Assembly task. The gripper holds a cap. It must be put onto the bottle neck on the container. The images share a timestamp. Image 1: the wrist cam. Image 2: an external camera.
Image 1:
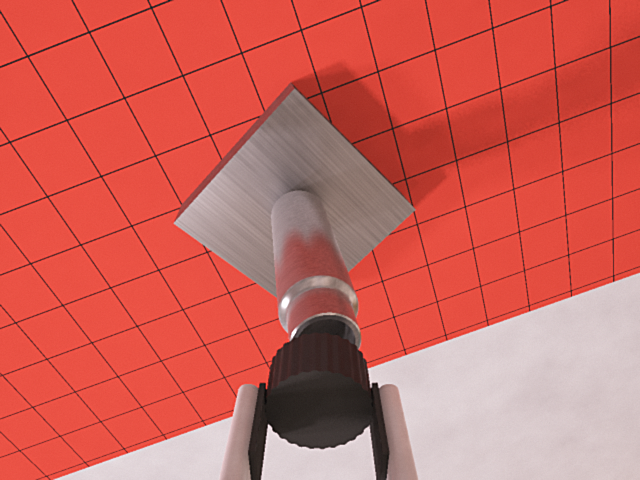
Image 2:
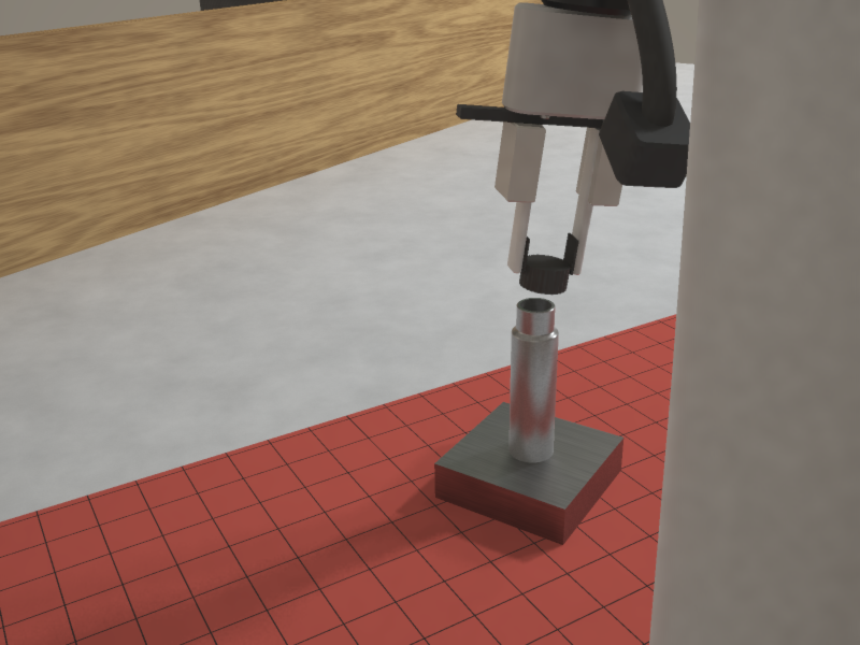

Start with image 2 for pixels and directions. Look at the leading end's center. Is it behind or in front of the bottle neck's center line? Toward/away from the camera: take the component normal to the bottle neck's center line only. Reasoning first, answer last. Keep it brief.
Image 2: leading end at x=542, y=285, bottle neck at x=535, y=304
Image 1: leading end at x=318, y=371, bottle neck at x=326, y=343
Let g be the gap along the axis, d the offset away from image 2's camera, and s the offset to the right in image 2
s ≈ 3.4 mm
In image 2 it looks 10.8 mm out along the axis: 0.91 g + 0.4 d = 10.8
In image 1 it looks -3.5 mm across the axis (right is positive): -0.48 d - 0.88 s = -3.5
Solving: g = 11.4 mm, d = 1.1 mm
Final answer: behind
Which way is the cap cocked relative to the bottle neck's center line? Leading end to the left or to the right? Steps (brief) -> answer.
Leading end at x=542, y=285
10 mm back along its center line: x=545, y=268
If it were straight, that would be at x=543, y=269
The difference has a component of 2.2 px to the right
At about 1.82 px/mm, that's 2.2 / 1.82 = 1.2 mm
Its back end leans asin(1.2 / 10) = 7° that way, so its leading end points to the left
Final answer: left
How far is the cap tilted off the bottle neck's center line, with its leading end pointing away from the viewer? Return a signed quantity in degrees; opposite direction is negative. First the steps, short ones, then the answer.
If it were straight, the cap would be seen about 67° from end-on
It's seen about 70° from end-on
Its back end leans 70 - 67 = 3° away from the viewer, so its leading end points toward the viewer
Final answer: -3
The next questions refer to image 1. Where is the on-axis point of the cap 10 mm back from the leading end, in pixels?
x=318, y=400
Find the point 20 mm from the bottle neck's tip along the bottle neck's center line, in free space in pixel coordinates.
x=337, y=394
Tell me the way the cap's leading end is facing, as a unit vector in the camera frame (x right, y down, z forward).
[0.00, -0.44, 0.90]
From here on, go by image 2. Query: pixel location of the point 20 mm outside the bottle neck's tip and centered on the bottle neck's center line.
x=537, y=271
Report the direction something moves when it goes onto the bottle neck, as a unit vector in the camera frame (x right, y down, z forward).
[0.02, 0.91, 0.42]
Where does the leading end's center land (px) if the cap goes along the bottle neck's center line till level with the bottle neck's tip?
x=542, y=304
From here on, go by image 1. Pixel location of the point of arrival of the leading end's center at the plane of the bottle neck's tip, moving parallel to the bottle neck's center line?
x=314, y=344
